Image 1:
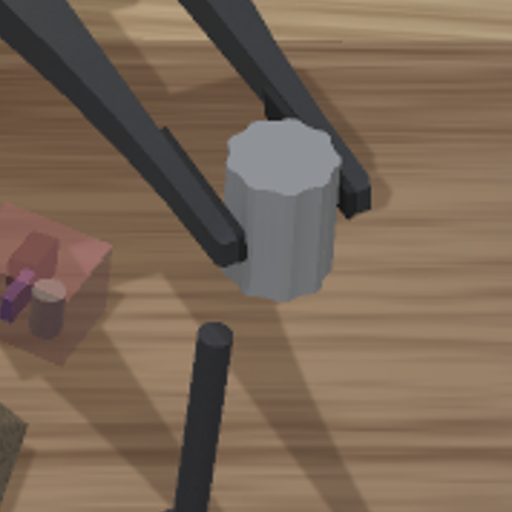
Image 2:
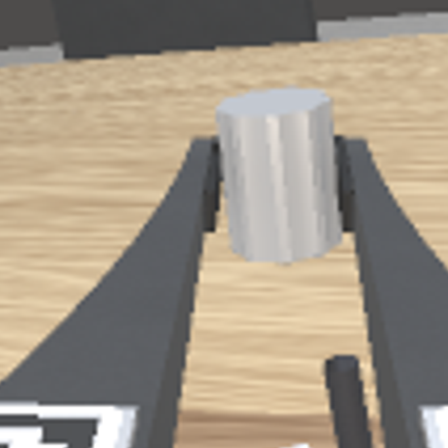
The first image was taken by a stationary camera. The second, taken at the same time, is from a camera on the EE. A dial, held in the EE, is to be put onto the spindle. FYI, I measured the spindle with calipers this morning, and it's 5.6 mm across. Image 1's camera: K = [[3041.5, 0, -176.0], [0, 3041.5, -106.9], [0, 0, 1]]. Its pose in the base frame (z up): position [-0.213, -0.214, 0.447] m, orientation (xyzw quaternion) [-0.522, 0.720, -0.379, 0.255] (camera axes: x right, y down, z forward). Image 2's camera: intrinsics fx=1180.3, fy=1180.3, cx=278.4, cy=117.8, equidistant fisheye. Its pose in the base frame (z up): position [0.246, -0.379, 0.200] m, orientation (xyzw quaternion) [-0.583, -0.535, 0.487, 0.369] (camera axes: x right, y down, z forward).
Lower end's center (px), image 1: [275, 264]
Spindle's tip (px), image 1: [215, 334]
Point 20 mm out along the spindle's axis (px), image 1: [229, 237]
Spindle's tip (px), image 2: [340, 362]
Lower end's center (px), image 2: [286, 243]
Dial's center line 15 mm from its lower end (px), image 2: [277, 147]
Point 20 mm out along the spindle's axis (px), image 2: [319, 240]
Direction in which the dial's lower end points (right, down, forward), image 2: [0.09, 0.96, 0.25]
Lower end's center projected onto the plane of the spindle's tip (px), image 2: [306, 351]
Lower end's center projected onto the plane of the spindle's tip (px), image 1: [262, 351]

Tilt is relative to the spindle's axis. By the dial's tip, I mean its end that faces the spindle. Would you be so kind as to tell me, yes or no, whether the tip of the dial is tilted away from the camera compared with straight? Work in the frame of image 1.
Yes

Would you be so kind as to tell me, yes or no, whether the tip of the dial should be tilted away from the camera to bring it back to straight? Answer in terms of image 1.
No

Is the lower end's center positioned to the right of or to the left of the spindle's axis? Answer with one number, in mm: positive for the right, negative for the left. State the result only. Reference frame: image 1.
7.4

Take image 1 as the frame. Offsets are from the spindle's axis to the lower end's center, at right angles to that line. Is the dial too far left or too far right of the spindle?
right

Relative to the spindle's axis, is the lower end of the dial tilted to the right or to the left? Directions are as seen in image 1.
Right

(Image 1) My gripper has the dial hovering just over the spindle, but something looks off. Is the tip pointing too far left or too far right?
Too far right.

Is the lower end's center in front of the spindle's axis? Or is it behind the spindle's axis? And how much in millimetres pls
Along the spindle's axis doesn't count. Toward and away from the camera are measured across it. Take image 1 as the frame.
2.1 mm in front

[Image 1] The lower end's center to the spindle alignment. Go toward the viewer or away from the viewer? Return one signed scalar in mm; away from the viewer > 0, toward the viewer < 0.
2.1

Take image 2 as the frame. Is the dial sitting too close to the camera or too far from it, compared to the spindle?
Too far

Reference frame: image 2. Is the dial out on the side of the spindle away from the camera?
Yes
